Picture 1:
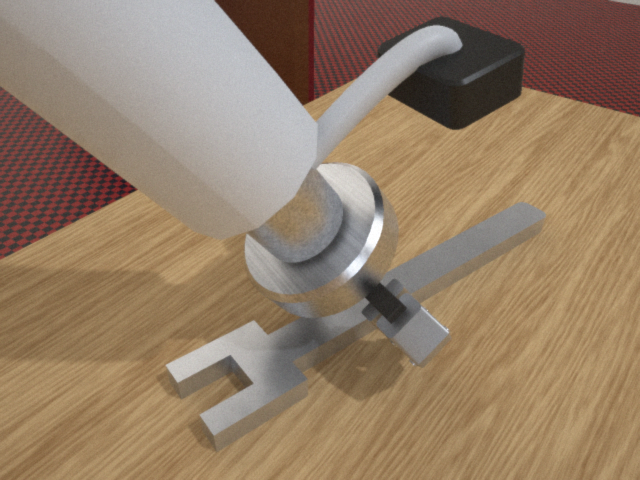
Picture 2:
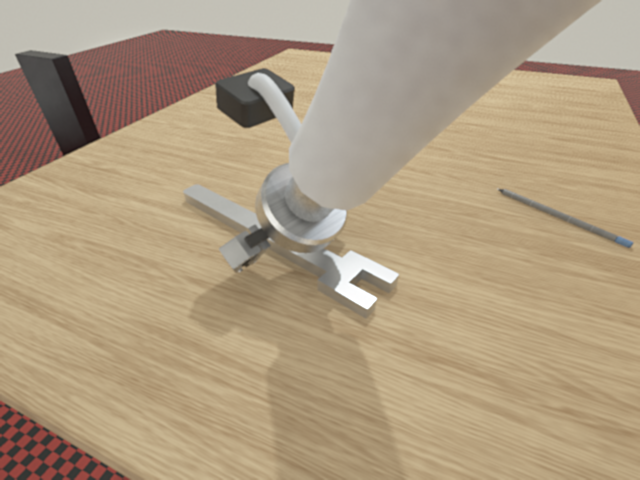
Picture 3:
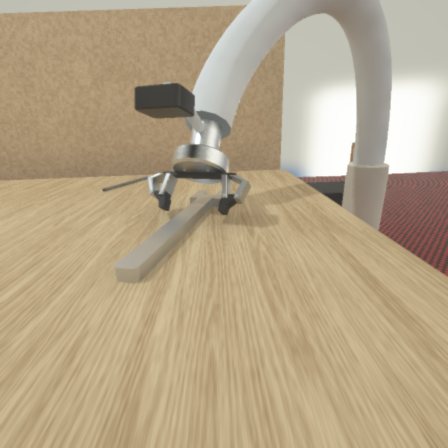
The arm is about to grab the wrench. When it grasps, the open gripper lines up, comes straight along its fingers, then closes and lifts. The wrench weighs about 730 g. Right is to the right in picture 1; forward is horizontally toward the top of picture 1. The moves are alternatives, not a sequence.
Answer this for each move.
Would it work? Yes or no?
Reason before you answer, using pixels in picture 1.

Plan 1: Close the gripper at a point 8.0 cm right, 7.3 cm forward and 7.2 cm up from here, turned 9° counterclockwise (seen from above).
Open fingertips: [452, 103] and [561, 146]
Their height above the table: 8.6 cm
Way in: clear.
Between the pads: nothing. They close 8.2 cm short of it.
Answer: No

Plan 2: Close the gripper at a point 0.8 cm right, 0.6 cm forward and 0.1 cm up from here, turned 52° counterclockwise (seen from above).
Open fingertips: [319, 278] and [450, 288]
Their height above the table: 1.4 cm
Way in: clear.
The fingers overlap it by 0.5 cm from their tips.
They meet a corner or a slope.
That's too steep for friction to hold.
Answer: No

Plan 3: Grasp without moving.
Open fingertips: [335, 255] and [415, 332]
Their height above the table: 1.4 cm
Way in: clear.
The fingers overlap it by 0.5 cm from their tips.
Width at the pads: 2.2 cm
Once gripped, the pads press on it about 5° from head-on.
Weight: about 730 g
Center of mass: [380, 300]
The pads can hold that.
Answer: Yes

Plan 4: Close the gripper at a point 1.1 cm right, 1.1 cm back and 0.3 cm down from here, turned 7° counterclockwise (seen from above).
Open fingertips: [347, 273] and [445, 348]
Their height above the table: 1.1 cm
Way in: clear.
The fingers overlap it by 0.9 cm from their tips.
Width at the pads: 2.2 cm
Once gripped, the pads press on it head-on.
Weight: about 730 g
Center of mass: [380, 300]
The pads can hold that.
Answer: Yes

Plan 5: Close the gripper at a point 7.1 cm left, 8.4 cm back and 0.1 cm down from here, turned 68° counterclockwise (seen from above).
Open fingertips: [145, 427] and [313, 402]
Their height above the table: 1.3 cm
Way in: clear.
The fingers overlap it by 0.5 cm from their tips.
They meet a corner or a slope.
That's too steep for friction to hold.
Answer: No

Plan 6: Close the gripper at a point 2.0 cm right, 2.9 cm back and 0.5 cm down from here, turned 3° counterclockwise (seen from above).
Open fingertips: [367, 293] and [465, 379]
Their height above the table: 0.9 cm
Way in: a finger hits the wrench at [348, 295].
Answer: No

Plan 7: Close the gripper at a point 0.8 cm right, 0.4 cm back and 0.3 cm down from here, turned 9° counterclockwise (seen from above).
Open fingertips: [340, 267] and [438, 337]
Their height above the table: 1.1 cm
Way in: clear.
The fingers overlap it by 0.9 cm from their tips.
Width at the pads: 2.3 cm
Once gripped, the pads press on it about 5° from head-on.
Weight: about 730 g
Center of mass: [380, 300]
The pads can hold that.
Answer: Yes

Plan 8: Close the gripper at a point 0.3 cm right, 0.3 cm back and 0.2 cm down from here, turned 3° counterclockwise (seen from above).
Open fingertips: [337, 261] and [424, 336]
Their height above the table: 1.2 cm
Way in: clear.
The fingers overlap it by 0.8 cm from their tips.
Width at the pads: 2.2 cm
Once gripped, the pads press on it head-on.
Weight: about 730 g
Center of mass: [380, 300]
The pads can hold that.
Answer: Yes
